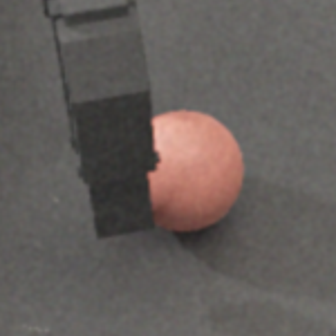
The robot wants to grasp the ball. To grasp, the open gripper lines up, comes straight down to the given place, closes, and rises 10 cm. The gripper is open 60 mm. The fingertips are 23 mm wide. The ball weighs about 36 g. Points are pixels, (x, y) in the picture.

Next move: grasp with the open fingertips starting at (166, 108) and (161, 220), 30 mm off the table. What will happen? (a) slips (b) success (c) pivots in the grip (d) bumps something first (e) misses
b
